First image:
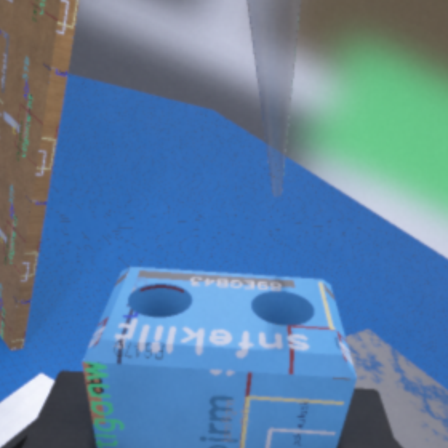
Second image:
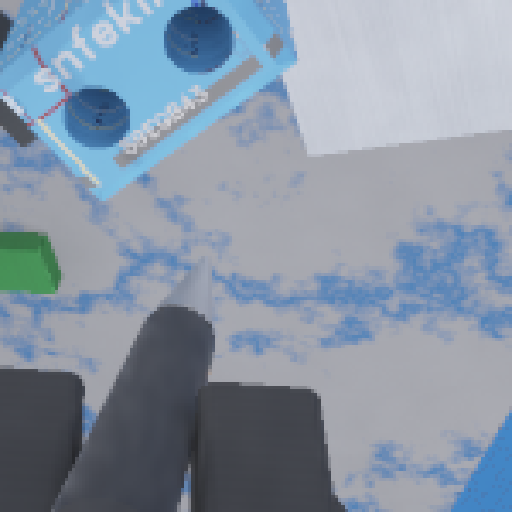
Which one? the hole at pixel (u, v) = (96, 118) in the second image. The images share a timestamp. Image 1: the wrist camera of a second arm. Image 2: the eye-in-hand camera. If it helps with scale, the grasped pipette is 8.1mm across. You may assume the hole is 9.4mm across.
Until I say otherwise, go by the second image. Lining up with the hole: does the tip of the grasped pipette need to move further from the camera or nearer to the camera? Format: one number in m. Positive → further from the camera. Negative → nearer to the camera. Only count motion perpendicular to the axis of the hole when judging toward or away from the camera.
-0.0167
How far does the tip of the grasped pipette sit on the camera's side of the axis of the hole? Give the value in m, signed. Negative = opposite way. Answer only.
-0.0167
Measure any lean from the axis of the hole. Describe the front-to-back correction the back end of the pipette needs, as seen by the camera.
Leaning away from the camera
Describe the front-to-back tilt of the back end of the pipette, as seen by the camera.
Leaning toward the camera
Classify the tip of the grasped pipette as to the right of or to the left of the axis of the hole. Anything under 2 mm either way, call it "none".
right
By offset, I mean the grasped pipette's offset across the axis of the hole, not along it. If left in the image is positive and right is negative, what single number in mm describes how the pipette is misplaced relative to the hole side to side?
-16.7 mm
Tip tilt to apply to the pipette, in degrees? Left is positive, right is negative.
+7°
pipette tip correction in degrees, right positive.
-7
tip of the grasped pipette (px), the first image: (277, 193)
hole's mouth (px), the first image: (282, 307)
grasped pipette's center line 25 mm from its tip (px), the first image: (274, 37)
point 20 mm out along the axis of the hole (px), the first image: (303, 168)
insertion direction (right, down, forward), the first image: [-0.06, 0.79, 0.61]
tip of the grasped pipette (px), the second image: (205, 261)
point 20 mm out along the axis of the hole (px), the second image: (83, 188)
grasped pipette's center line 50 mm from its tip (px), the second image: (163, 381)
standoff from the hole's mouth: 0.0085 m
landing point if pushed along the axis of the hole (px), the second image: (204, 230)
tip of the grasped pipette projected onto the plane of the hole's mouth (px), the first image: (271, 238)
